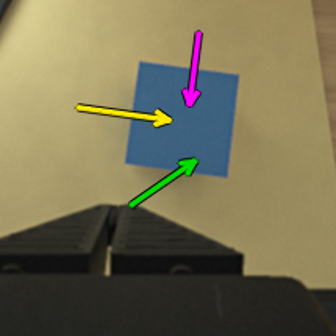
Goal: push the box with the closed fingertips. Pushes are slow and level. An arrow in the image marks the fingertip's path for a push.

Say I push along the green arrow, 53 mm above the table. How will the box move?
It slides, and turns counterclockwise by about 15° (seen from above).
